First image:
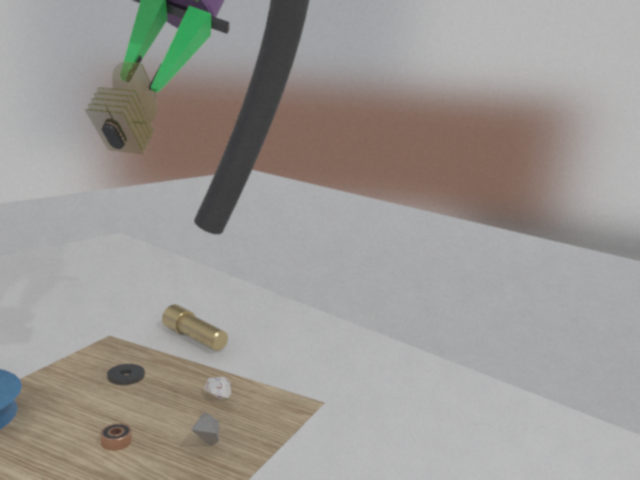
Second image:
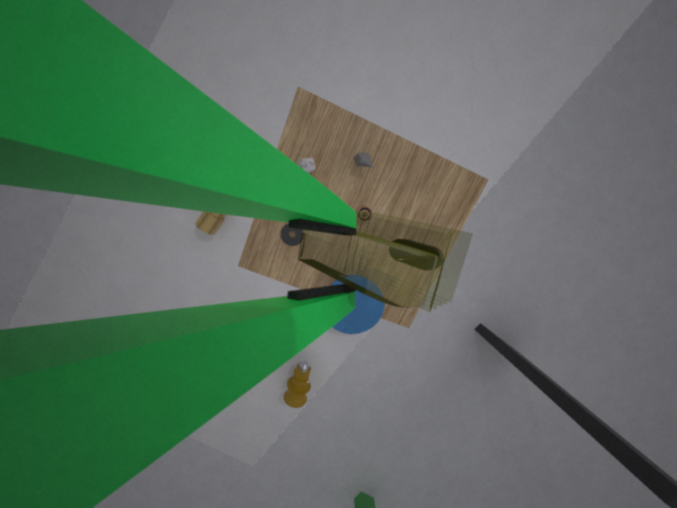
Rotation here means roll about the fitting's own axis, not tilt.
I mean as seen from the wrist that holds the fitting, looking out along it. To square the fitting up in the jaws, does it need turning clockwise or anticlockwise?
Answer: anticlockwise
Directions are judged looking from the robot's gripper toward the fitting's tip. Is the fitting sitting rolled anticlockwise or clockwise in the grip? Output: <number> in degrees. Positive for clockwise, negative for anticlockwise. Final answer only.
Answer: 17
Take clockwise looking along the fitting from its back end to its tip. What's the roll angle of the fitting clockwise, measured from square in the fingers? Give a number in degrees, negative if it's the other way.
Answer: 17
